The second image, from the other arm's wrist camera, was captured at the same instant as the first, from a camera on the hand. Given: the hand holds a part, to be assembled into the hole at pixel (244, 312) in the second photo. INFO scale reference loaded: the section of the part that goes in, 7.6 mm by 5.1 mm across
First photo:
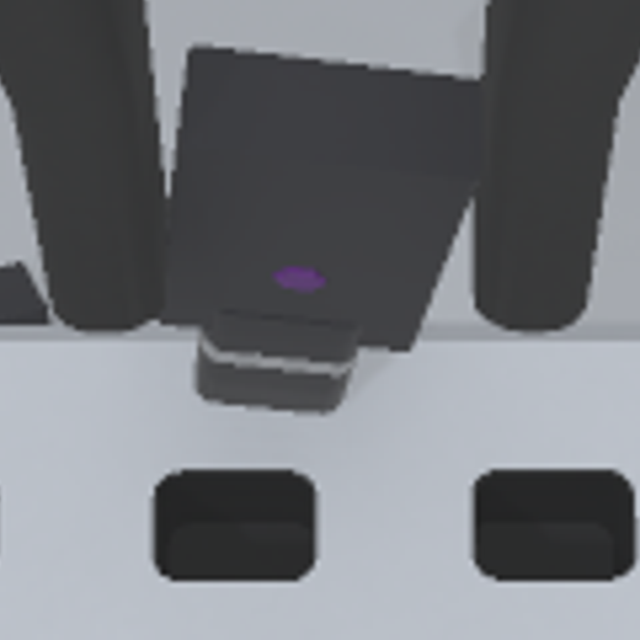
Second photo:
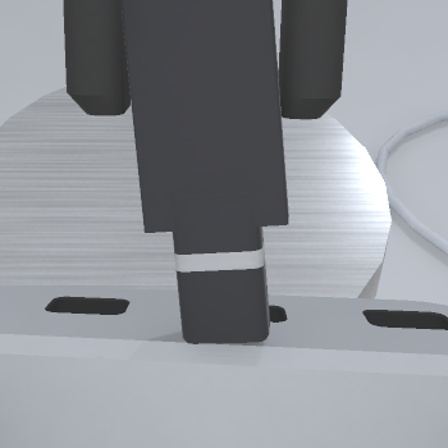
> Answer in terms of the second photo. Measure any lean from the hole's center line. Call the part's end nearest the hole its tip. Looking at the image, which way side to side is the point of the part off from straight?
Right
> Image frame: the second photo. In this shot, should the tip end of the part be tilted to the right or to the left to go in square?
It should be tilted to the left.
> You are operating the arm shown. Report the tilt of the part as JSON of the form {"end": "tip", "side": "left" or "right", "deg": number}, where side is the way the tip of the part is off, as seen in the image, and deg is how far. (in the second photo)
{"end": "tip", "side": "right", "deg": 6}
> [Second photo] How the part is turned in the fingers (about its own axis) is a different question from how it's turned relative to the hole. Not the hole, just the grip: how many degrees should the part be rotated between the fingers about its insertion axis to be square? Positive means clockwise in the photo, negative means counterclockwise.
-5°
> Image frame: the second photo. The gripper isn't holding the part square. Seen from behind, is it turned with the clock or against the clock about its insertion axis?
It's turned with the clock.
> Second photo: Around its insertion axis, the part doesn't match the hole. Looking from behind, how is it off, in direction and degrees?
Clockwise by 5°
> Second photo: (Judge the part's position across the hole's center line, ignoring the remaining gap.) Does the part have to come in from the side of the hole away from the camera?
No
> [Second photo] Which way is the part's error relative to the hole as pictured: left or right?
Left
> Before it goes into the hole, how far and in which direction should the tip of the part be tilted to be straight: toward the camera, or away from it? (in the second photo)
2° toward the camera
